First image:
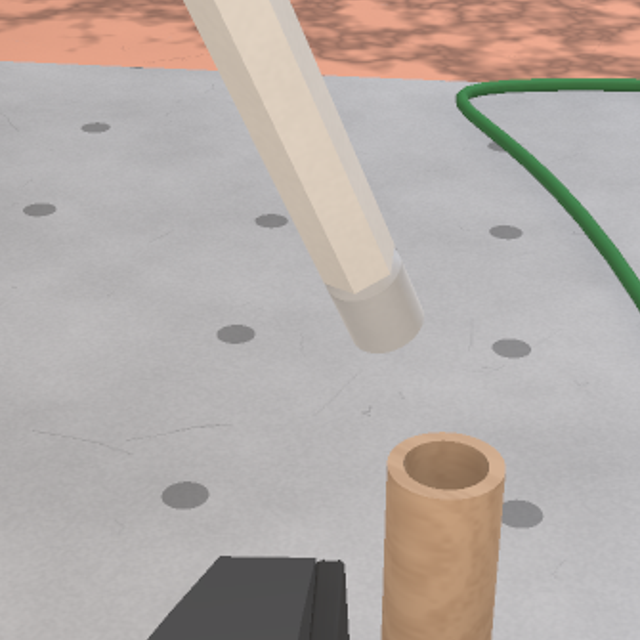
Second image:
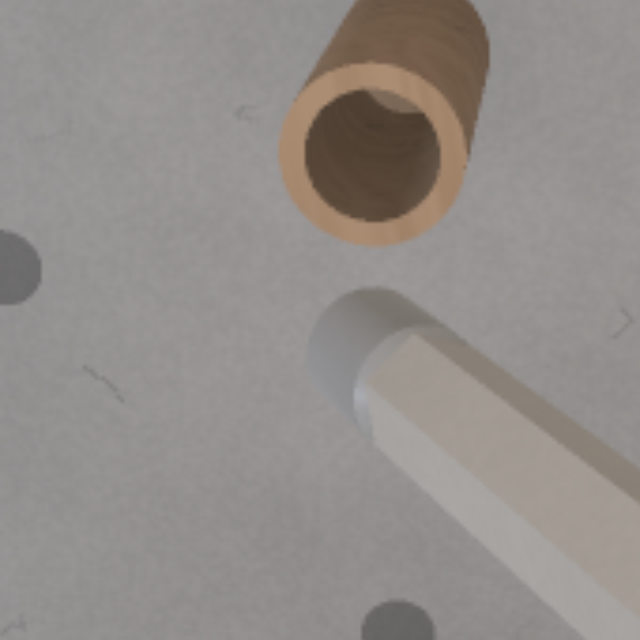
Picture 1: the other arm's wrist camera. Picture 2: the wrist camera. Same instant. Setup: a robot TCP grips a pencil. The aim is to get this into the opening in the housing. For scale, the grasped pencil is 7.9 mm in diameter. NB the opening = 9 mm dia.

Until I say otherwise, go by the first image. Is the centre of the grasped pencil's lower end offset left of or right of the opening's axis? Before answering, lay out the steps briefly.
Leading end at (389, 329), opening at (446, 464)
Gap along the axis ≈ 12.4 mm
Pushed straight in, it lands at (386, 430)
Its miss has a component of 61.2 px left
Scale that way ≈ 9.49 px/mm
Offset = 61.2 / 9.49 = 6.4 mm
=> Left
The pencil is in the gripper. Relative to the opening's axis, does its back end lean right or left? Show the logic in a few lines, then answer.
Leading end at (389, 329)
30 mm back along its center line: (288, 110)
If it were straight, that would be at (399, 45)
The difference has a component of 102.9 px left
At about 11.11 px/mm, that's 102.9 / 11.11 = 9.3 mm
Its back end leans asin(9.3 / 30) = 18° that way, so its leading end points right
=> Left
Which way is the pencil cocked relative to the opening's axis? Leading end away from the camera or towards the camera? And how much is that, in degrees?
Away, 20°
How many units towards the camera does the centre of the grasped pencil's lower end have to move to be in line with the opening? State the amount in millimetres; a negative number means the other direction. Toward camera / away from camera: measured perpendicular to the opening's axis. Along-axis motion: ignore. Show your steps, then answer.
The first image: leading end at (389, 329), opening at (446, 464)
The second image: leading end at (362, 344), opening at (372, 155)
Let g be the gap along the axis, d the offset away from the first image's camera, and s the offset to the right in the first image
s ≈ -6.4 mm
In the first image it looks 13.4 mm out along the axis: 0.83 g + 0.56 d + 0.02 s = 13.4
In the second image it looks 10.9 mm out along the axis: 0.27 g + 0.89 d - 0.37 s = 10.9
Solving: g = 12.4 mm, d = 5.8 mm
=> +5.8
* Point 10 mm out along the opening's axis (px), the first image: (451, 381)
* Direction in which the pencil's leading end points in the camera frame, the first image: [0.30, 0.64, 0.71]
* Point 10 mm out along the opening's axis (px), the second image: (356, 196)
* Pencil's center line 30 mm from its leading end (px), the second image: (581, 524)
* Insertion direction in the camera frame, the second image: [0.05, -0.33, 0.94]
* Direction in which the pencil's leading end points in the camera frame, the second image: [-0.41, -0.29, 0.87]
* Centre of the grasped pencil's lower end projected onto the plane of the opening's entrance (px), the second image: (381, 283)
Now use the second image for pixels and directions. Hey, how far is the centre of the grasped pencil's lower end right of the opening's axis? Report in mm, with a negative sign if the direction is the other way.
+3.3
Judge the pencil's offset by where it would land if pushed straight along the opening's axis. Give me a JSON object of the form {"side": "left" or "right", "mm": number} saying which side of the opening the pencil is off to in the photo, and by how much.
{"side": "right", "mm": 3.3}
